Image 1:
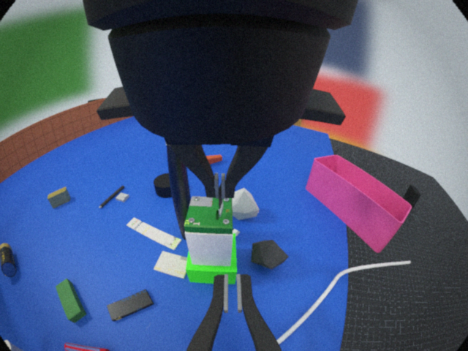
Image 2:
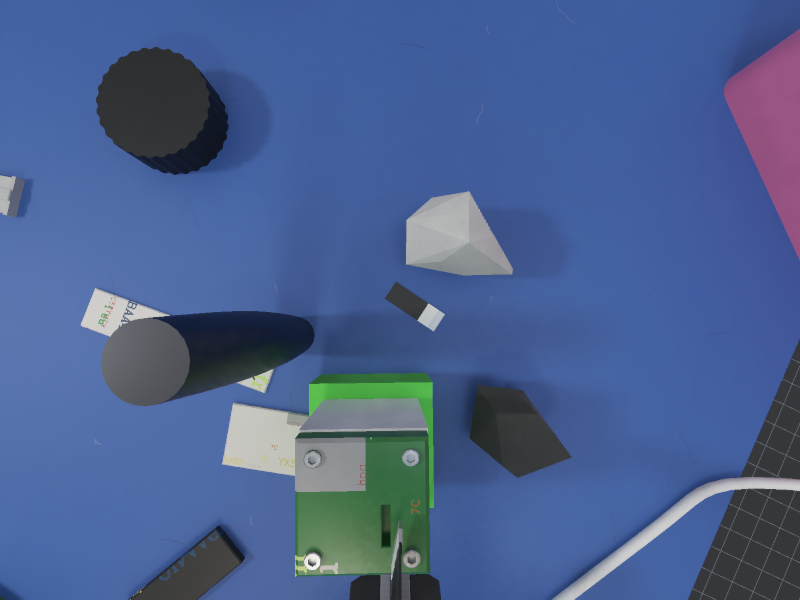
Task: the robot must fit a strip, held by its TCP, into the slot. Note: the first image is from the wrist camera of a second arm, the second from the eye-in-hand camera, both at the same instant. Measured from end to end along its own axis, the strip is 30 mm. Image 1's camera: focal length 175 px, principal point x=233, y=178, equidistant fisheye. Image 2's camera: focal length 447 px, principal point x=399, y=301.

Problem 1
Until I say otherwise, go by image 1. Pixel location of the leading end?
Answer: x=221, y=212
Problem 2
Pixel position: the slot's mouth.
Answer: x=217, y=214
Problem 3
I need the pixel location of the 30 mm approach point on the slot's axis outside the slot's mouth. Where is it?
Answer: x=217, y=185
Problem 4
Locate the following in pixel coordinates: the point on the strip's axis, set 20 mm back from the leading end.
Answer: x=220, y=195
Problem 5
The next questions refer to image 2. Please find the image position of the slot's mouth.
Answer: x=386, y=526
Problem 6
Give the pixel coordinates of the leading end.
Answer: x=397, y=537
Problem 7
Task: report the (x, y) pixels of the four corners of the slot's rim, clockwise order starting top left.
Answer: x=381, y=505, x=390, y=505, x=390, y=547, x=381, y=547
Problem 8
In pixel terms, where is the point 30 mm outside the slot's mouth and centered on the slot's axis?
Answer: x=384, y=588
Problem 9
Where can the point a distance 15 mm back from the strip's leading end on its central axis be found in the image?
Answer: x=396, y=574
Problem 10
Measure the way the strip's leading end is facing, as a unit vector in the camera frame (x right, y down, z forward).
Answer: [0.01, -0.07, 1.00]
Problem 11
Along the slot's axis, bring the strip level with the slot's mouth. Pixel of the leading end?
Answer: x=397, y=531
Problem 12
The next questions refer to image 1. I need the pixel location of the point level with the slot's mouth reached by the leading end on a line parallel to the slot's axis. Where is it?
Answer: x=221, y=216
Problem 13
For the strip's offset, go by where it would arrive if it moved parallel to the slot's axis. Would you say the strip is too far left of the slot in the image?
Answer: No
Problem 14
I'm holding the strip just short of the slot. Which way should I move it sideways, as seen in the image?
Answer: Left.
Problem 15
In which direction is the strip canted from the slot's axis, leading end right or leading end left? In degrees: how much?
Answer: 2° right
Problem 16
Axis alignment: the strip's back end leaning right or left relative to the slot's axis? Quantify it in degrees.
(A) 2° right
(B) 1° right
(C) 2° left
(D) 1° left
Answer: C
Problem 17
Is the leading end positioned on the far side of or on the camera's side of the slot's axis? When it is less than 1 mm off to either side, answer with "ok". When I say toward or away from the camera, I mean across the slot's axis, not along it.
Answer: Camera's side
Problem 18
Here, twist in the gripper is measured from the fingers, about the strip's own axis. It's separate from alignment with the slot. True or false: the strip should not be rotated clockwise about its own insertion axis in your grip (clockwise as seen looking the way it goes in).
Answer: True
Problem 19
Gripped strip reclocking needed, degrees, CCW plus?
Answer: +11°
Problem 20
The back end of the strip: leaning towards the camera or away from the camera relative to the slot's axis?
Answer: Towards
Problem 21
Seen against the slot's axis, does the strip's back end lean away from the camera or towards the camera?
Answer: Towards
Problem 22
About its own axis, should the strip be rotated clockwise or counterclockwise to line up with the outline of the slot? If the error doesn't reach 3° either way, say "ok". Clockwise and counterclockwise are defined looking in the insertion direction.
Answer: Counterclockwise
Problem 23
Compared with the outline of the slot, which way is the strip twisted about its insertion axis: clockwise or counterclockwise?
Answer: It's twisted clockwise.
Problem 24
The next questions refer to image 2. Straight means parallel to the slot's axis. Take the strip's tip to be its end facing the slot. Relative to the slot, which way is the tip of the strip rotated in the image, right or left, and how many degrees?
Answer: Right, 2 degrees
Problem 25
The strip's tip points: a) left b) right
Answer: b
